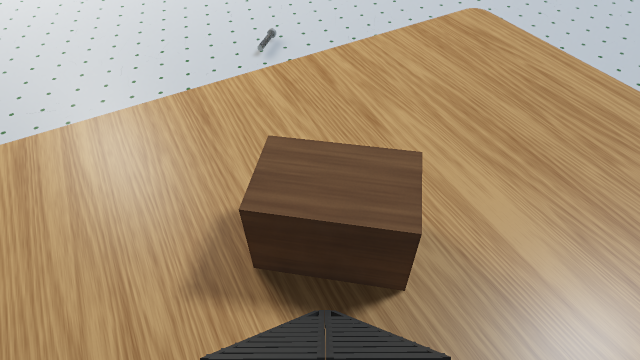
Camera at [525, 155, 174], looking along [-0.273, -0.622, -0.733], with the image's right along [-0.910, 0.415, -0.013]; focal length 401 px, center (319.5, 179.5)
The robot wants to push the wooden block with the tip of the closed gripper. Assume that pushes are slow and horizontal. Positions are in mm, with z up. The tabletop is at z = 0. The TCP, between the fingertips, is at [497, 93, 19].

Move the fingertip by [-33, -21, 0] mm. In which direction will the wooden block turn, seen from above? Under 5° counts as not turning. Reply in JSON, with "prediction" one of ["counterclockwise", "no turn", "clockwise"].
{"prediction": "counterclockwise"}
